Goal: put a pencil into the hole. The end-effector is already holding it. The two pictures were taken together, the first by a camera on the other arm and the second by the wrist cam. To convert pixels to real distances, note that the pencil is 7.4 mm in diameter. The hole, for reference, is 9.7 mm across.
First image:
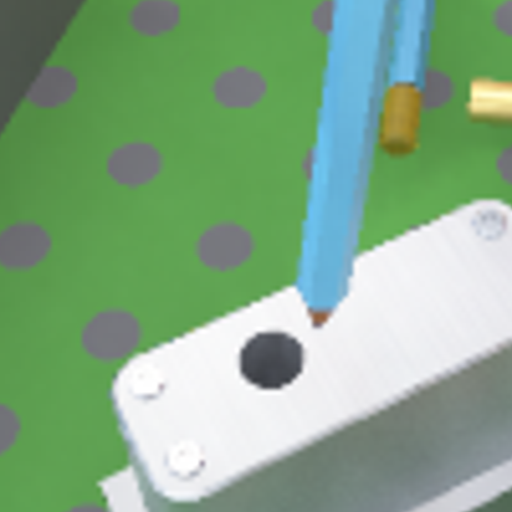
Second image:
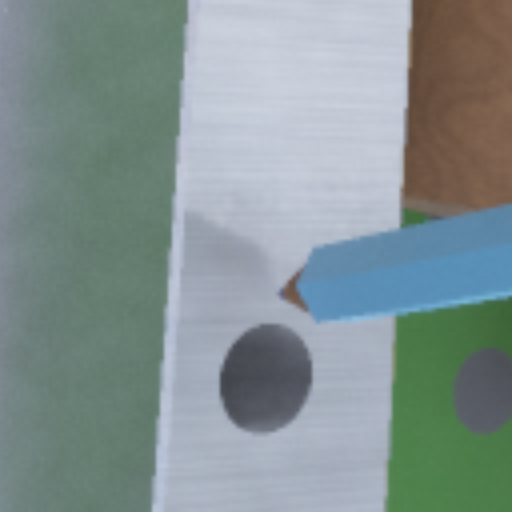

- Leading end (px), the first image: (317, 328)
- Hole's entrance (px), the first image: (271, 359)
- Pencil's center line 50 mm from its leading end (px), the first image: (353, 89)
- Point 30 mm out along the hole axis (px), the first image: (255, 246)
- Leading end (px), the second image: (282, 294)
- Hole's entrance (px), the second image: (266, 378)
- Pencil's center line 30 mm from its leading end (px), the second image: (467, 259)
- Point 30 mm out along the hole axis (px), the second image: (459, 420)
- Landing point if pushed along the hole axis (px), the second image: (270, 292)
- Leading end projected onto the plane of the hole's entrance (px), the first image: (317, 336)
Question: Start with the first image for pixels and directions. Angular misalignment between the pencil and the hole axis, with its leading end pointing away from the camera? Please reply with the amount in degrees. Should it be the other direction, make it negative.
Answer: -5
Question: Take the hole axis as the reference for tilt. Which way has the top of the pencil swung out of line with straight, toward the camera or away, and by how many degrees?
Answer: Away from the camera, 5°
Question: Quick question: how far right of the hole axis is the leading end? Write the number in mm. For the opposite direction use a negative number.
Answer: 7.1
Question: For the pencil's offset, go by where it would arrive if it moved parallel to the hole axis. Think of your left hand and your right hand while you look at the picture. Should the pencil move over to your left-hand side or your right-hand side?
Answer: It should move over to the left-hand side.
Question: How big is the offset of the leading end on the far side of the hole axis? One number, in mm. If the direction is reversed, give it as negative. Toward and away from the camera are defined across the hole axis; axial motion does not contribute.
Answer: 2.8
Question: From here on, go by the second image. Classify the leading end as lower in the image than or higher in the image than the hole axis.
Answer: Higher
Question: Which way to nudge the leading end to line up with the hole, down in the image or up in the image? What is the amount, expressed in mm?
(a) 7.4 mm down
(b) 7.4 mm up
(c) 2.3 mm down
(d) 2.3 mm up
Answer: a
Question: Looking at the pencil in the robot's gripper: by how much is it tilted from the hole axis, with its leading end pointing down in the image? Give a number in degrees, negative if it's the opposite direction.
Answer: 9
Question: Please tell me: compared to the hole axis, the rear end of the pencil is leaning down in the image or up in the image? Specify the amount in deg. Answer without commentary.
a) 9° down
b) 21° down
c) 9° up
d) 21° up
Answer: c
